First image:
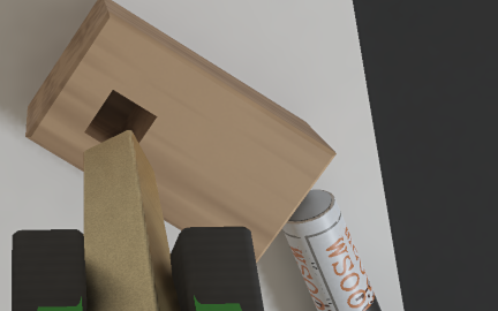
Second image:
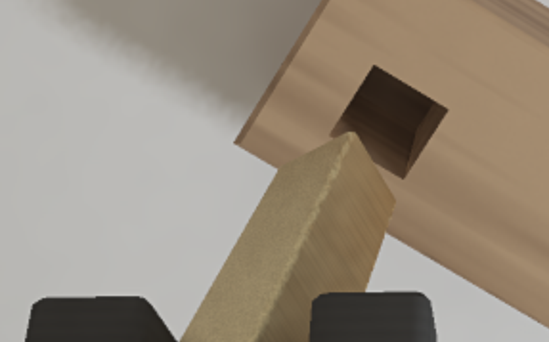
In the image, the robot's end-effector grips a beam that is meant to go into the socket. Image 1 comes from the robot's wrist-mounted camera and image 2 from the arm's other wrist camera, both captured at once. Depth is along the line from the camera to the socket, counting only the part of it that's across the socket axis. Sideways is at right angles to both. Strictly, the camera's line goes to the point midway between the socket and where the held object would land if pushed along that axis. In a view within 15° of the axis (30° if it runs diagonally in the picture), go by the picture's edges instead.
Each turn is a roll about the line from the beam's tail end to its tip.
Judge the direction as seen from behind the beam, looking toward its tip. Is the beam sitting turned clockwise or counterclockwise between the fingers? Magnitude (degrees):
28° counterclockwise
